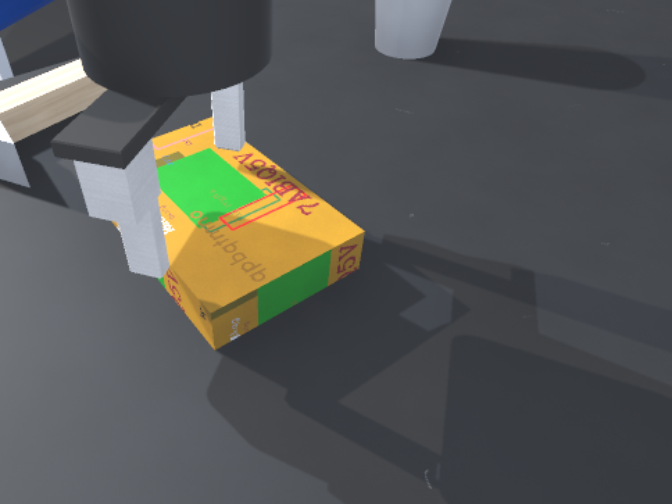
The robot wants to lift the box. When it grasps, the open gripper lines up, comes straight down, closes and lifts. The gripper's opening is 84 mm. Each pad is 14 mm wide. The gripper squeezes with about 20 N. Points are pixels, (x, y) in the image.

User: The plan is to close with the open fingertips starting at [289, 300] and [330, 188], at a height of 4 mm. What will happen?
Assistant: A finger hits the box on the way in.
